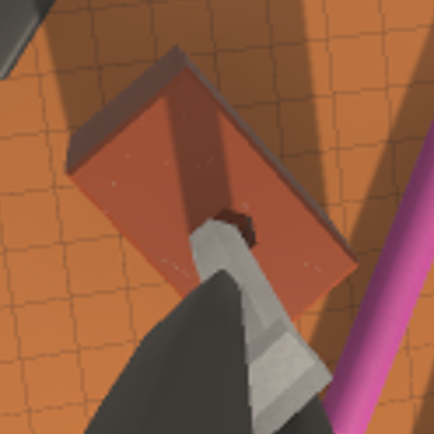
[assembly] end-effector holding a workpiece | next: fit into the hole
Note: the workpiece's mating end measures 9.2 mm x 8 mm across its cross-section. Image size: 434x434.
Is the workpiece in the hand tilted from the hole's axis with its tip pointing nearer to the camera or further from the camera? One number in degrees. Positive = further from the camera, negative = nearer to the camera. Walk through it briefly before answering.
Tip at [214, 243]
50 mm back along its center line: [268, 356]
If it were straight, that would be at [257, 377]
The difference has a component of 15.9 px nearer to the camera
At about 7.72 px/mm, that's 15.9 / 7.72 = 2.1 mm
Its tail end leans asin(2.1 / 50) = 2° that way, so its tip points further from the camera
Answer: +2
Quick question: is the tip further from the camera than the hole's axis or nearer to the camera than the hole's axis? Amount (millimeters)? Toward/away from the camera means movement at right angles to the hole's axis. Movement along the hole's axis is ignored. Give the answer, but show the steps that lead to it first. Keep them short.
Tip at [214, 243], hole at [229, 235]
Gap along the axis ≈ 0.4 mm
Pushed straight in, it lands at [214, 242]
Its miss has a component of 1.6 px further from the camera
Scale that way ≈ 5.68 px/mm
Offset = 1.6 / 5.68 = 0.3 mm
Answer: Further, 0.3 mm
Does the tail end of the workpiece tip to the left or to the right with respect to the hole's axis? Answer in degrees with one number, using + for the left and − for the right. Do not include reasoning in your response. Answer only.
-2
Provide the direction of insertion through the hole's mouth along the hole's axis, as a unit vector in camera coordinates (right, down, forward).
[-0.15, -0.16, 0.98]
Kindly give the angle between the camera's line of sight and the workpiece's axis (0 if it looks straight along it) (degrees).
17°
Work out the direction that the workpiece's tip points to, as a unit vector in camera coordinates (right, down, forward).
[-0.18, -0.11, 0.98]
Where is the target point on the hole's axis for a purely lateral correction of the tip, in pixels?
[229, 236]
